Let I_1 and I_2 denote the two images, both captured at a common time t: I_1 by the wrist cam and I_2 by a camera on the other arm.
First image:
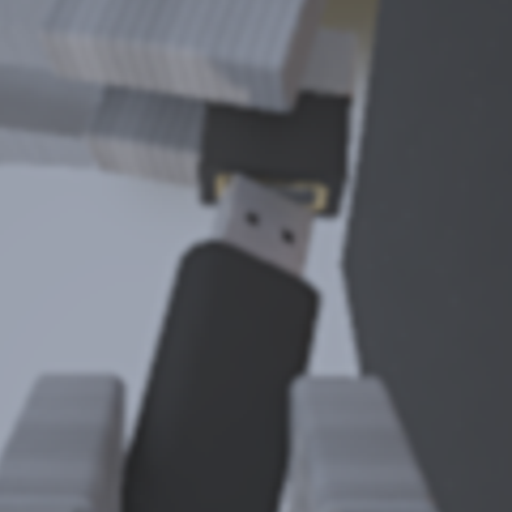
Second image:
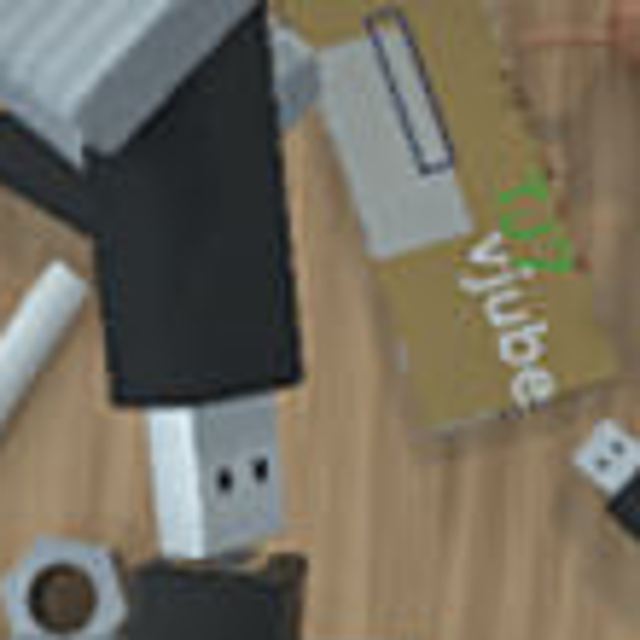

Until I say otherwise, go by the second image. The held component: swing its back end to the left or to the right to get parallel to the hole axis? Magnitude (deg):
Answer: 9 degrees right
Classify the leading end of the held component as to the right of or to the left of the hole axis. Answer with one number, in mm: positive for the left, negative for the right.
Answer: 0
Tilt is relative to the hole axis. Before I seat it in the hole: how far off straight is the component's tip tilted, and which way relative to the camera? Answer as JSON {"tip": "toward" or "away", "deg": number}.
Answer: {"tip": "away", "deg": 5}
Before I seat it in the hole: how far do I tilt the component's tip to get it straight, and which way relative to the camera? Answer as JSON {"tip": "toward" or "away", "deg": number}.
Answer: {"tip": "toward", "deg": 5}
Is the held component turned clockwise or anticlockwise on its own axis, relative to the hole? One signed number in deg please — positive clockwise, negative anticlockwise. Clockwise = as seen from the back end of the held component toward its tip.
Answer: +25
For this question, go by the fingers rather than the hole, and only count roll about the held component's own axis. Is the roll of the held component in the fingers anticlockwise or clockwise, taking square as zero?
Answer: clockwise
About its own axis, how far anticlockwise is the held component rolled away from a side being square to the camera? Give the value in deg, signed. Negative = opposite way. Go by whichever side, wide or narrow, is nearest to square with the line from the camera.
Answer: -35
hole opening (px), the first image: [270, 193]
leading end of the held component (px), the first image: [269, 200]
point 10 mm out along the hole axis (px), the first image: [263, 261]
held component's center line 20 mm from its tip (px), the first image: [239, 330]
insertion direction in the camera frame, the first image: [0.12, -0.95, 0.28]
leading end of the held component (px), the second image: [226, 545]
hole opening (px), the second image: [225, 559]
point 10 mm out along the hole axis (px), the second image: [232, 436]
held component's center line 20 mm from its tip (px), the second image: [201, 298]
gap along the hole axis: 1 mm
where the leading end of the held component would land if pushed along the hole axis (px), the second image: [225, 559]
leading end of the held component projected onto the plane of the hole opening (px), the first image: [270, 193]
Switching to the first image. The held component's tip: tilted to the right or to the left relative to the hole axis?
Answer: right
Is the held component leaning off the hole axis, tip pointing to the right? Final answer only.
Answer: yes
